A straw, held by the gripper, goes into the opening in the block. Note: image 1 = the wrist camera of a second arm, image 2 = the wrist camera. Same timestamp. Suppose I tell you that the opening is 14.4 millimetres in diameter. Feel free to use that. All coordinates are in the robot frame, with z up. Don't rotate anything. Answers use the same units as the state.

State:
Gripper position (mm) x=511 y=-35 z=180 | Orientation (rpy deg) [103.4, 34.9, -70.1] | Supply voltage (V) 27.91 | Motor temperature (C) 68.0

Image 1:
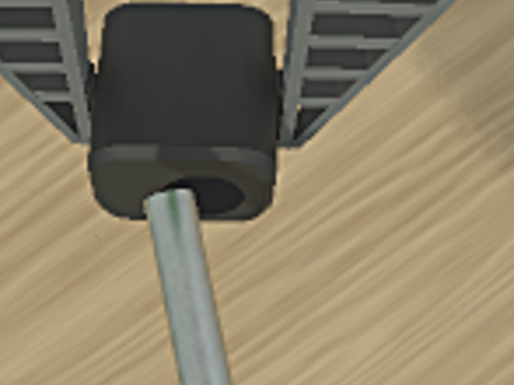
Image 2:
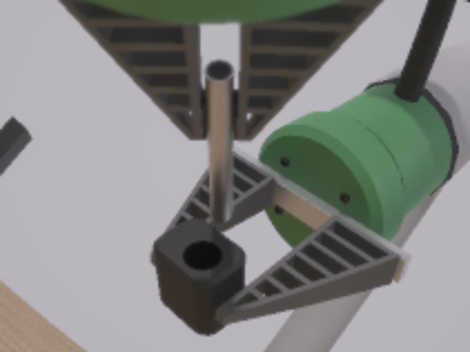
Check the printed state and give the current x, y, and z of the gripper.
x=511 y=-35 z=180
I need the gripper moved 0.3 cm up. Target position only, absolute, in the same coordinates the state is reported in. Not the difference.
x=511 y=-35 z=183
